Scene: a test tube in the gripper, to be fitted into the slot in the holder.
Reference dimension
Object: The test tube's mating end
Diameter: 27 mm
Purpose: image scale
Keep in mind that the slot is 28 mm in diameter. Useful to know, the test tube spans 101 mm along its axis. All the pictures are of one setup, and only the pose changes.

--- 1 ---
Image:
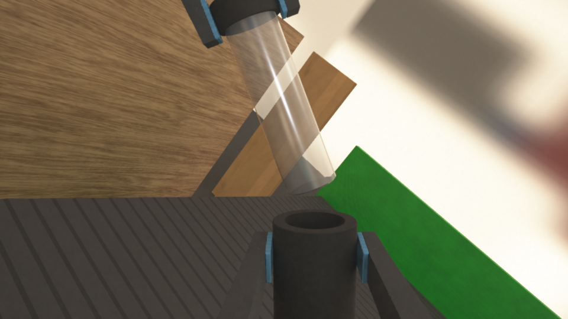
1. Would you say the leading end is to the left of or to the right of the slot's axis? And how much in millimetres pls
left, 1.2 mm
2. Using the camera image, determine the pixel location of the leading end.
(312, 185)
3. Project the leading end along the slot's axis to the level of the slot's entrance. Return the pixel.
(312, 205)

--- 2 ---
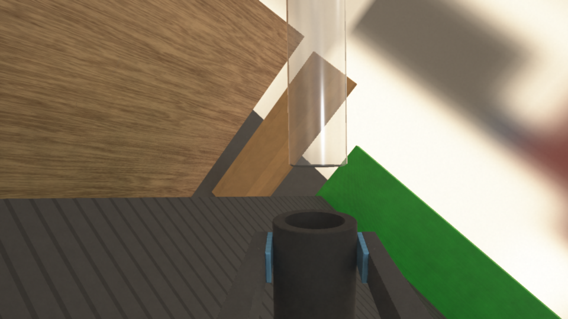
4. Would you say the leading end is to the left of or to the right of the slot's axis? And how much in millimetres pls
right, 1.5 mm
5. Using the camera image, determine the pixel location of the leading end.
(317, 165)
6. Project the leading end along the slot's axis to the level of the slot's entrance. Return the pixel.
(317, 217)

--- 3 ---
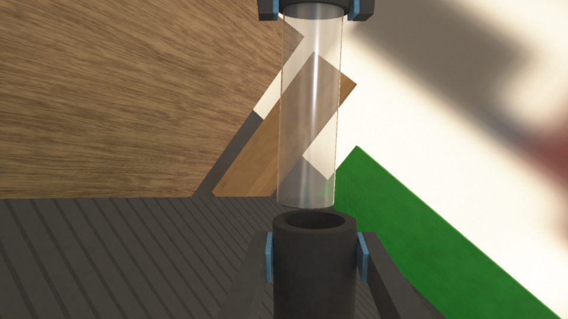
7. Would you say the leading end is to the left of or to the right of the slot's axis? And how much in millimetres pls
left, 4.4 mm
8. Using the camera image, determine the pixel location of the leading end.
(305, 203)
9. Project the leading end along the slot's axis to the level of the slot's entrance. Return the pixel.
(305, 216)

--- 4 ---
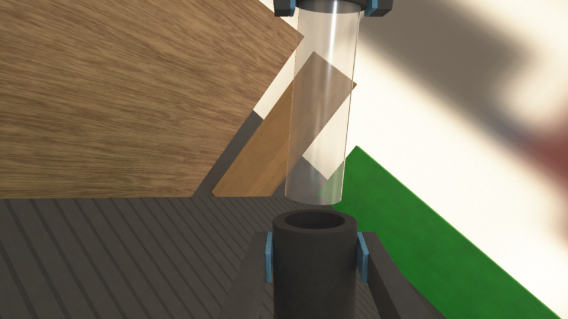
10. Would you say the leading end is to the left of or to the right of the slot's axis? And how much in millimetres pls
left, 0.9 mm
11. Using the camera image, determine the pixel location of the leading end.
(312, 198)
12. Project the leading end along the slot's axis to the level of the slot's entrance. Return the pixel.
(312, 214)

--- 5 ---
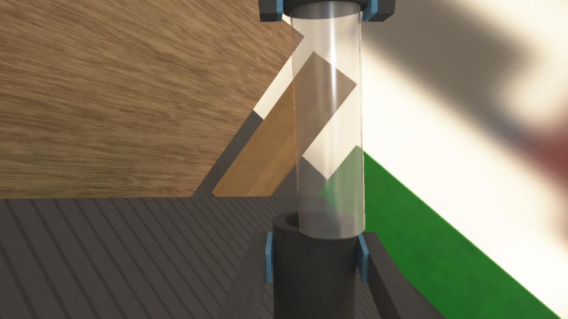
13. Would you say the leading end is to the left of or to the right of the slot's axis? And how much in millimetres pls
right, 7.5 mm
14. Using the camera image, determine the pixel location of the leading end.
(331, 230)
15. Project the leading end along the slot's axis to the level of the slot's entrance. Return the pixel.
(331, 231)

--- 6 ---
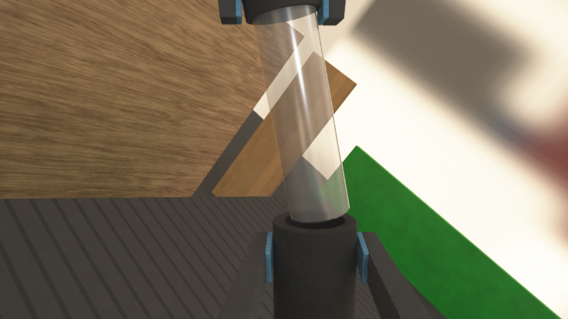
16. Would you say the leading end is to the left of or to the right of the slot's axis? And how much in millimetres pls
right, 2.6 mm
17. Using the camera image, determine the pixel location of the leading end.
(320, 213)
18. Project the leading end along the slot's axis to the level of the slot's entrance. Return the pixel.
(320, 221)

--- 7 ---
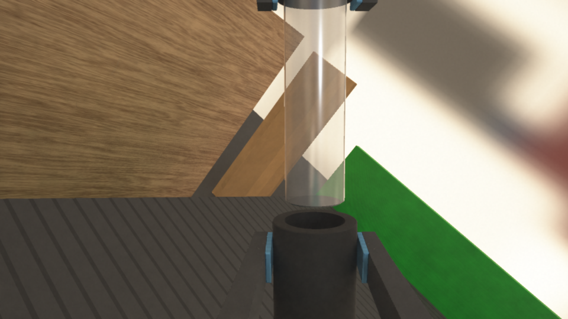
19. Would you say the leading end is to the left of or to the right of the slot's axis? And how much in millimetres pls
0.0 mm
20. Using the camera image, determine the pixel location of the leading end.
(314, 201)
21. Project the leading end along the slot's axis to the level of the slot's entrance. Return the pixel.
(314, 219)

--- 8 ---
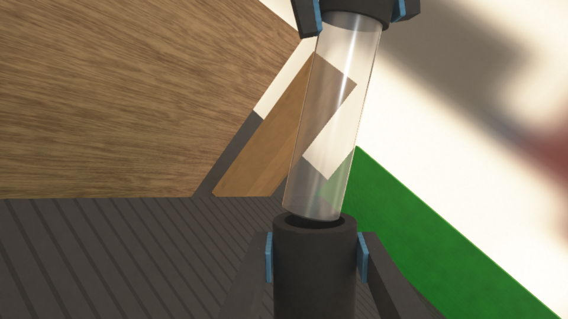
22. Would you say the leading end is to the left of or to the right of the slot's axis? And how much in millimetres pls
left, 2.2 mm
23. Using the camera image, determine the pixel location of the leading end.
(309, 212)
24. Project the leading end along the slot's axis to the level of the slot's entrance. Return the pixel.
(309, 218)
